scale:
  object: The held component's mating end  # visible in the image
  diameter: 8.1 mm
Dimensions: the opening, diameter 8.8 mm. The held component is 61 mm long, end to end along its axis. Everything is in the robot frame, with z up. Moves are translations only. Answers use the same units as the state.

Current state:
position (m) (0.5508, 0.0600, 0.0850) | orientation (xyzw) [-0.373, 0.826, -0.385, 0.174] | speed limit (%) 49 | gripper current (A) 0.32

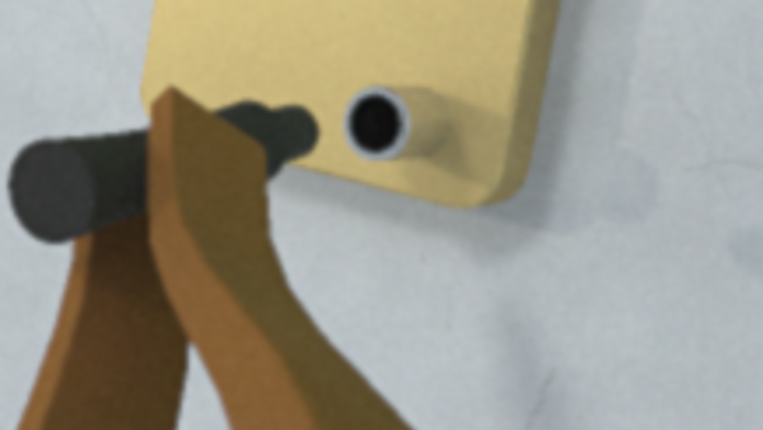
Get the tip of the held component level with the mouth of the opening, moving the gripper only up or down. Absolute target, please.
(0.5508, 0.0600, 0.0646)

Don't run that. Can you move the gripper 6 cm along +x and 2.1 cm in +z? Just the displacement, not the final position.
(0.0600, 0.0000, 0.0210)
